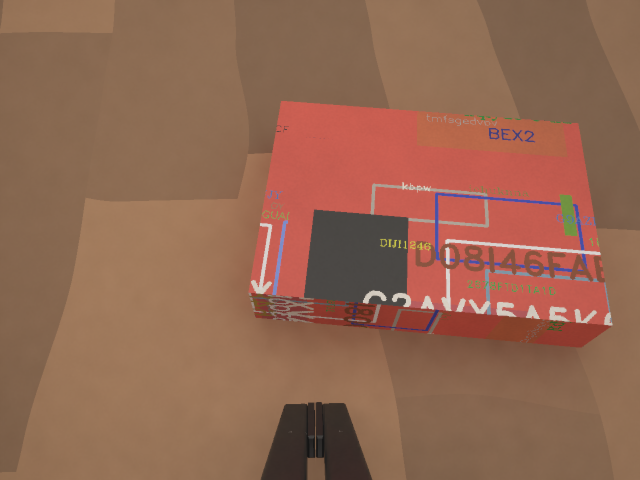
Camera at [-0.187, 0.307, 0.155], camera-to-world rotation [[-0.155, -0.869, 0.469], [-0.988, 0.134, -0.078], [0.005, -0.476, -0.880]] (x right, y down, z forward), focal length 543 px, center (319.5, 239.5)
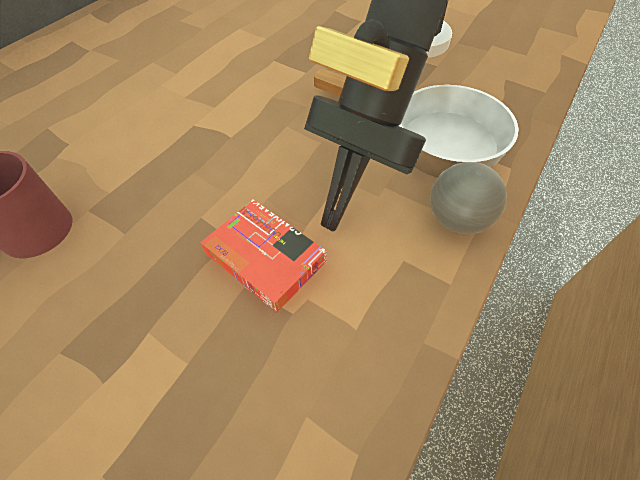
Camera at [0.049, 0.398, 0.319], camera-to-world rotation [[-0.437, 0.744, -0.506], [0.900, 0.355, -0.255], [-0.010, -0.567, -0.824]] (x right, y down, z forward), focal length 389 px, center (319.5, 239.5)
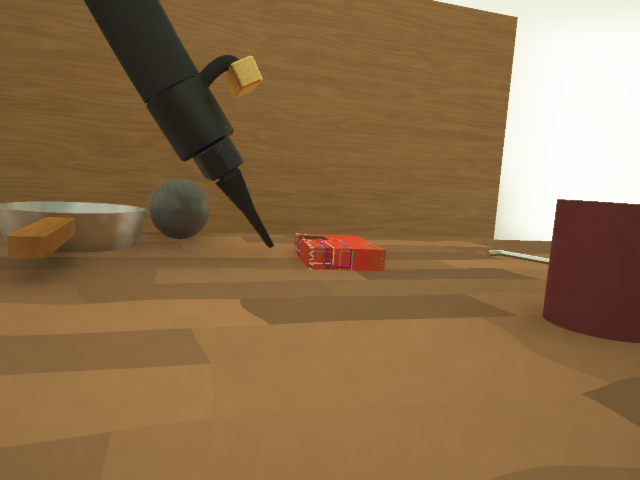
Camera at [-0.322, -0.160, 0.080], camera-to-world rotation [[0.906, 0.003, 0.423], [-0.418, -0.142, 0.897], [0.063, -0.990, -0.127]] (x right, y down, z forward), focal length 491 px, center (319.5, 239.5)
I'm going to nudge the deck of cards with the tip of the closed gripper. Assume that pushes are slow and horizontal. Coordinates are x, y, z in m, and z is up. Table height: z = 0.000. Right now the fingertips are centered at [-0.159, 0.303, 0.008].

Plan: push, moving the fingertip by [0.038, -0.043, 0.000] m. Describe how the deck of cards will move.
It slides, and turns counterclockwise by about 15° (seen from above).

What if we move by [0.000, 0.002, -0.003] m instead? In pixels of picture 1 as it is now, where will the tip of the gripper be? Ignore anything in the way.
[309, 414]
